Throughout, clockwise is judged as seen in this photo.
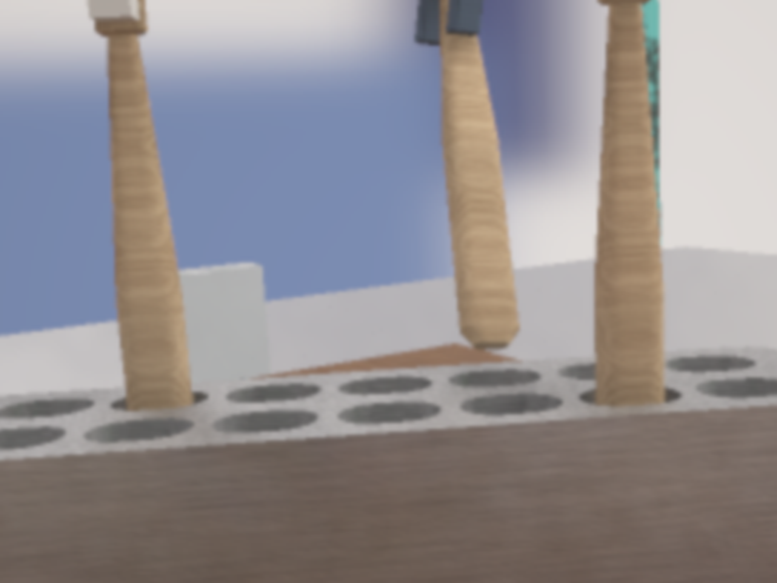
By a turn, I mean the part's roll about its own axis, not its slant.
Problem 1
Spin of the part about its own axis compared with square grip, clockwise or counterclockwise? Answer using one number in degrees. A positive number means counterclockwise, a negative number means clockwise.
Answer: +2
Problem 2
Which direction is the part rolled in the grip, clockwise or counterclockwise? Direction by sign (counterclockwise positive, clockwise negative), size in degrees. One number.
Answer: +2
